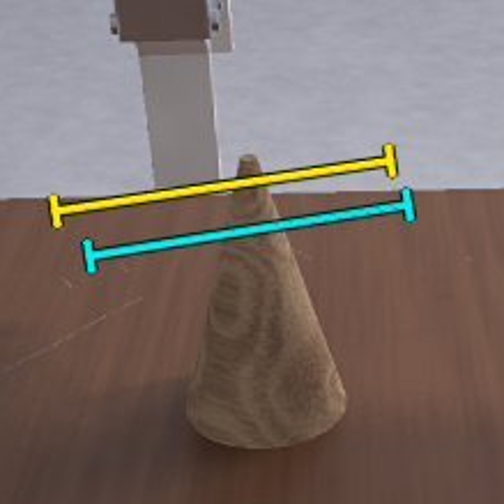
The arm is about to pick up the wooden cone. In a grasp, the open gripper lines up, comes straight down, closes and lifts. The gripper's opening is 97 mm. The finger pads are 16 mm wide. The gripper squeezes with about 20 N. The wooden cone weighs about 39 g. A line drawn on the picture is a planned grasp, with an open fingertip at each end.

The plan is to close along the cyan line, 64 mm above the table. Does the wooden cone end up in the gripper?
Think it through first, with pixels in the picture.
Open fingertips: (89, 256) and (408, 204)
Way in: clear.
The fingers overlap it by 21 mm from their tips.
Width at the pads: 15 mm
Once gripped, the pads press on it about 15° from head-on.
Weight: about 39 g
Center of mass: (262, 340), 2 mm horizontally from the middle of where it's gripped
The pads can hold that.
Answer: Yes.
